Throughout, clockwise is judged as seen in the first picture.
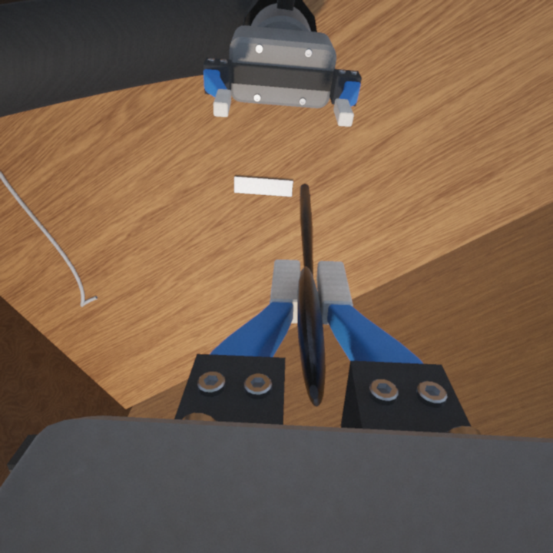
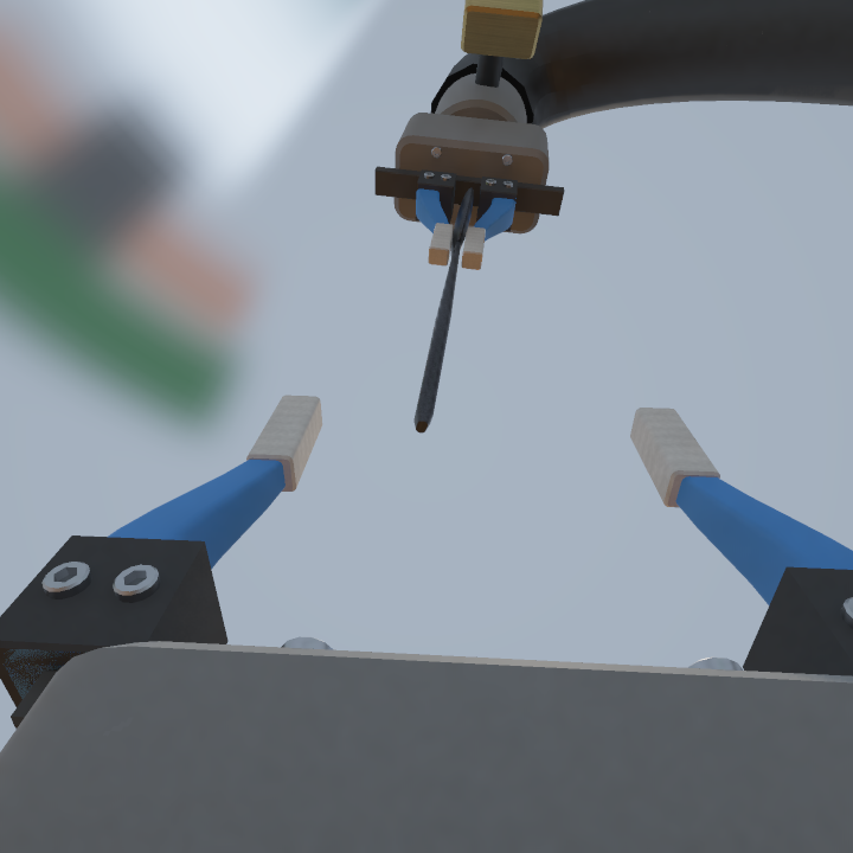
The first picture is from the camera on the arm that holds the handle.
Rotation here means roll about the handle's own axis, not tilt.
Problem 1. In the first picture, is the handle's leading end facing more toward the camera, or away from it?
Away
